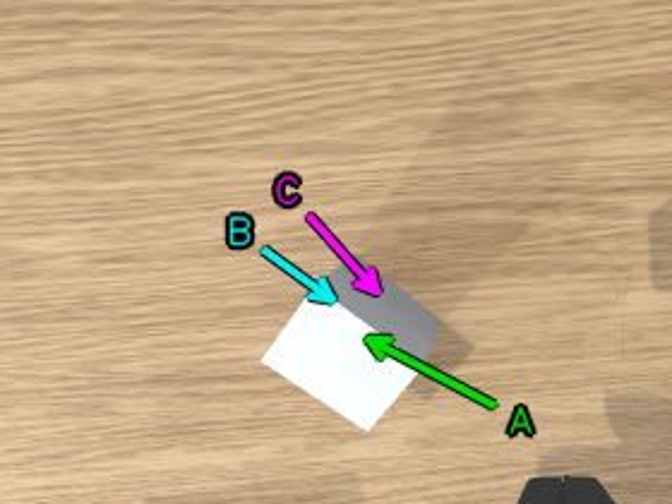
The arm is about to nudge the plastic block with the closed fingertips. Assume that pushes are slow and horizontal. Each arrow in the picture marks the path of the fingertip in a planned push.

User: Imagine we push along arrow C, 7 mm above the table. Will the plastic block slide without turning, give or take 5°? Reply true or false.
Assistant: false
